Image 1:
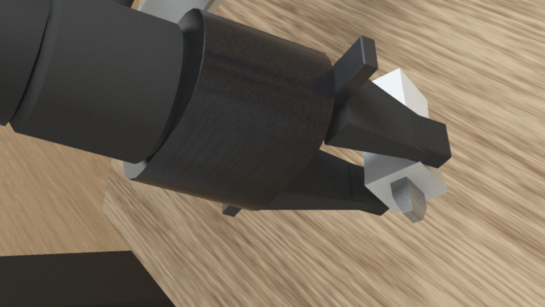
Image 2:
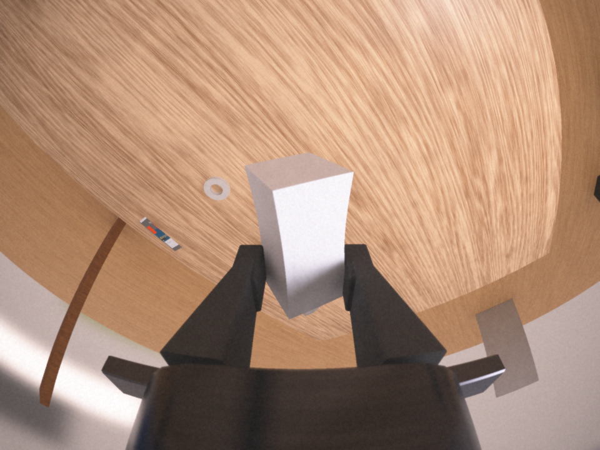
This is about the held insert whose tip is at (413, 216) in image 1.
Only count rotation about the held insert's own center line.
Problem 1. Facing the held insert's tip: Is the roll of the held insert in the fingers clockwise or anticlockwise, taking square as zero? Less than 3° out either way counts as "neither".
clockwise
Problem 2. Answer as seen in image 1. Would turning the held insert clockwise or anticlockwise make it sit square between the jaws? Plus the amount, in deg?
anticlockwise, 27°
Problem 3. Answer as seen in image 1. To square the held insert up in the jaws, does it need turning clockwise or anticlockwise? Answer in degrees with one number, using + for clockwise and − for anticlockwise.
-27
